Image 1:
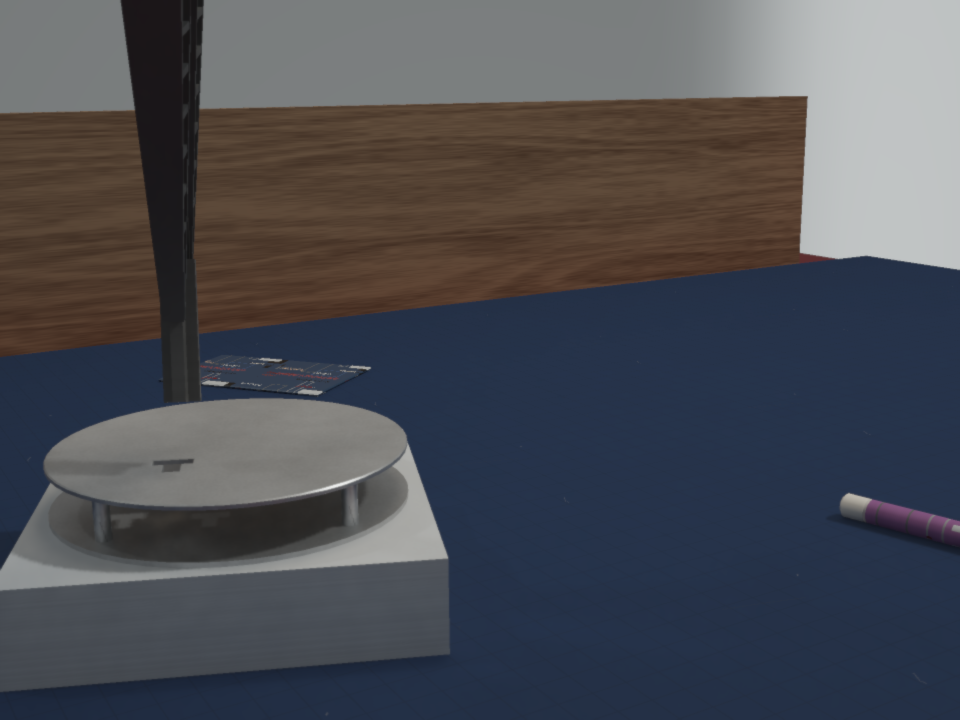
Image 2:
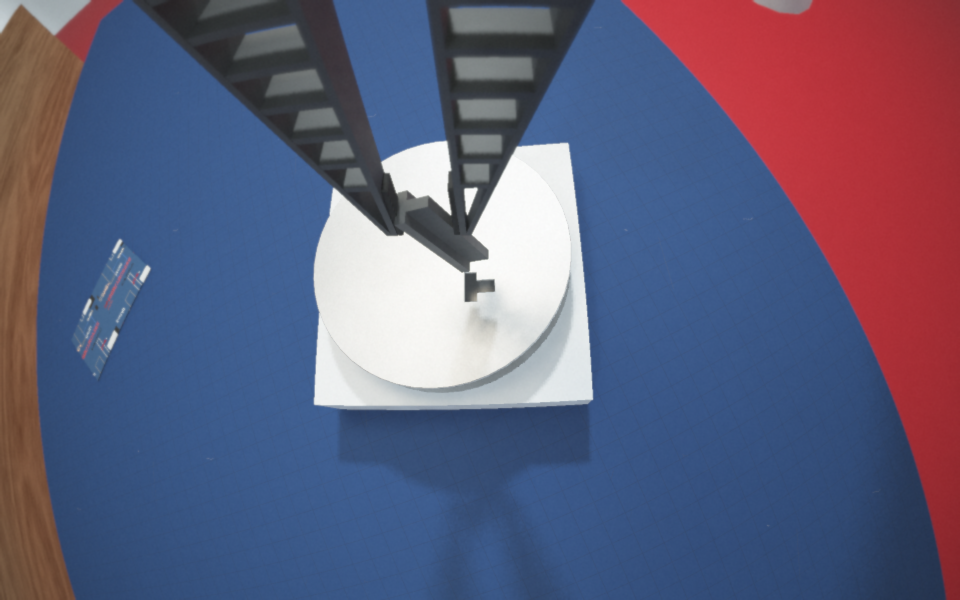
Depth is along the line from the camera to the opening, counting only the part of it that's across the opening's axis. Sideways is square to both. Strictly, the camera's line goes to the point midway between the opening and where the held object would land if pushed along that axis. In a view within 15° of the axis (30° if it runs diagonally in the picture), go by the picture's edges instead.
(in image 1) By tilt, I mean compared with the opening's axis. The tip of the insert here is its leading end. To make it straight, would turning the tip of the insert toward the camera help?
No

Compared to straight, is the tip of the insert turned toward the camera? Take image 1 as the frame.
Yes

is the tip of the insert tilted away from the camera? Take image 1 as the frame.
no

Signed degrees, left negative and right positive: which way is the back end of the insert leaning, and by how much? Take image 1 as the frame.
+1.6°

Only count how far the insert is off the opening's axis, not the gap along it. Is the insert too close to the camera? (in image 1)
Yes.

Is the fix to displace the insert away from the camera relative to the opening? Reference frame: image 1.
Yes

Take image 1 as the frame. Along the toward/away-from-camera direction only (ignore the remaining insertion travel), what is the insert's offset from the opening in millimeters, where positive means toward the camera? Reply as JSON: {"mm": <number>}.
{"mm": 2.3}

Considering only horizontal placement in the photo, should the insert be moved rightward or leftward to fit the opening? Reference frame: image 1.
It should be moved leftward.

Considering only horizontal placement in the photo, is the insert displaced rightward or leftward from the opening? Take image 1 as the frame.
It's displaced rightward.

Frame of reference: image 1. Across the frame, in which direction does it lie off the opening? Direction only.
right
